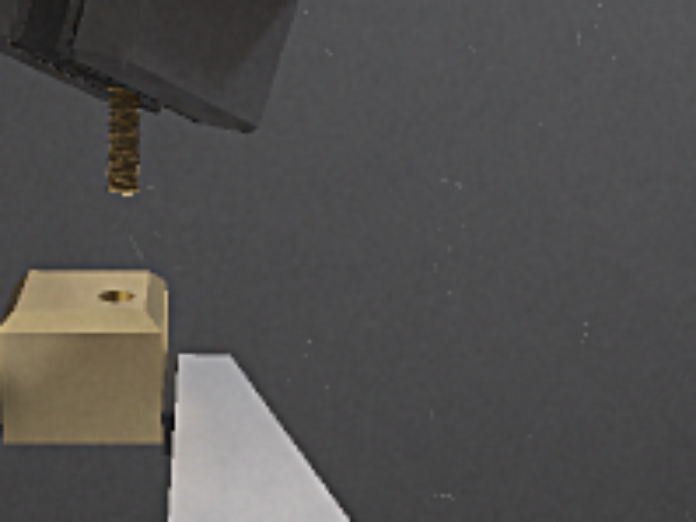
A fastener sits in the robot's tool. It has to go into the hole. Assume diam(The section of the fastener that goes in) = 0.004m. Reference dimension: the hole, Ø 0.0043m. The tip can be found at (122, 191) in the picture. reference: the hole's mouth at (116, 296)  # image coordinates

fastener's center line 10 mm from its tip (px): (124, 101)
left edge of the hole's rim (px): (98, 296)
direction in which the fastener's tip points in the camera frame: [-0.06, 0.94, 0.33]
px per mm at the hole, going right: 8.4
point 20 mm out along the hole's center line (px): (111, 125)
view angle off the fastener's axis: 83.3°
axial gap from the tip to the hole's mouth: 12 mm
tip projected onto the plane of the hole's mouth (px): (125, 293)
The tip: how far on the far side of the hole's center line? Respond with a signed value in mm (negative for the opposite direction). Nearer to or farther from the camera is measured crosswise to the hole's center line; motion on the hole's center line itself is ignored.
1
